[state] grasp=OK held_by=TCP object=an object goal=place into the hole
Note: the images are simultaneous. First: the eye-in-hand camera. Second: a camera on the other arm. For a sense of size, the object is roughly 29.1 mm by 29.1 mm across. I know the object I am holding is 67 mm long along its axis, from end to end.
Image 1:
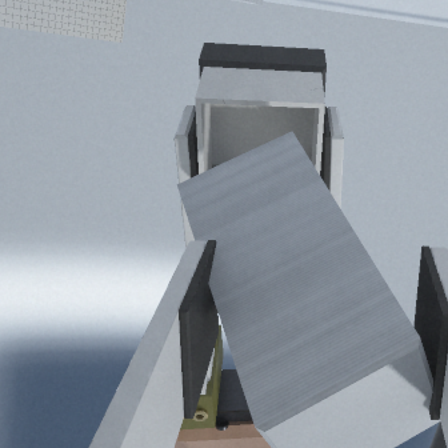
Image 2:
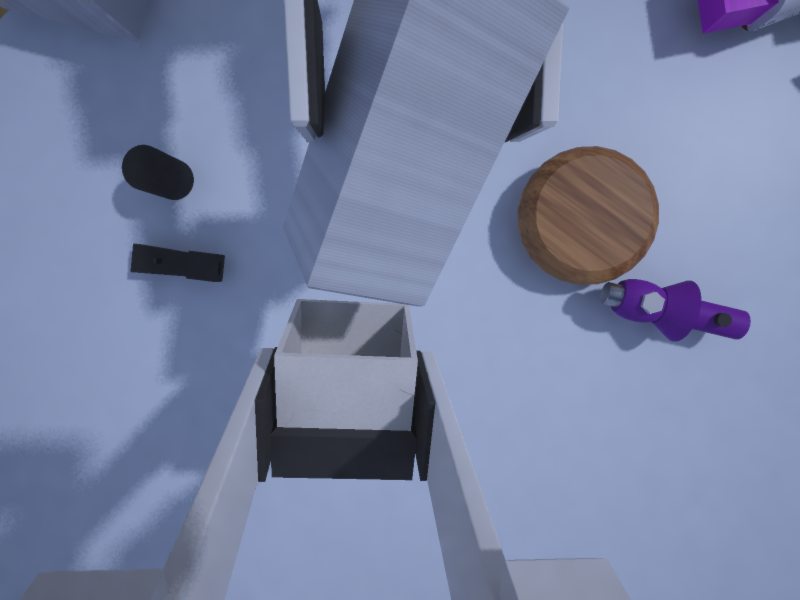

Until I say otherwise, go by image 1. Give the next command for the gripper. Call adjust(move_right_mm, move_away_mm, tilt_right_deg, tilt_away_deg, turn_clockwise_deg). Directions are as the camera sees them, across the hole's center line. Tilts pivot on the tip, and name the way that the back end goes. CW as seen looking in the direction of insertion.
adjust(0.4, -2.1, -18, -2, 21)

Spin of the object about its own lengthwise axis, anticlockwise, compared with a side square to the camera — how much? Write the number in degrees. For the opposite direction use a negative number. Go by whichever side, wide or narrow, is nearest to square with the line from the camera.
1

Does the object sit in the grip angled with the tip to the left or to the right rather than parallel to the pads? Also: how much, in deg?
Left, 22 degrees

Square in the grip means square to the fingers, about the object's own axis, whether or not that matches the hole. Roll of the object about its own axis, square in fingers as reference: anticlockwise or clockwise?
Anticlockwise
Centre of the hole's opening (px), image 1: (260, 155)
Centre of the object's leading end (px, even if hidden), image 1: (255, 197)
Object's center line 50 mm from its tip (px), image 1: (327, 351)
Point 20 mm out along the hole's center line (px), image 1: (257, 198)
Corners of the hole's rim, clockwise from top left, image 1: (200, 103), (319, 108), (313, 202), (205, 200)
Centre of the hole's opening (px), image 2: (350, 326)
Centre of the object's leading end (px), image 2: (349, 268)
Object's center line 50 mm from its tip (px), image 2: (434, 55)
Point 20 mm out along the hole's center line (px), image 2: (352, 253)
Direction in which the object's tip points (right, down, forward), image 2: [-0.38, 0.83, 0.40]
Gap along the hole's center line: 16.8 mm
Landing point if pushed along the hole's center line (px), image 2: (347, 329)
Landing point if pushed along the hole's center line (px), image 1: (258, 162)
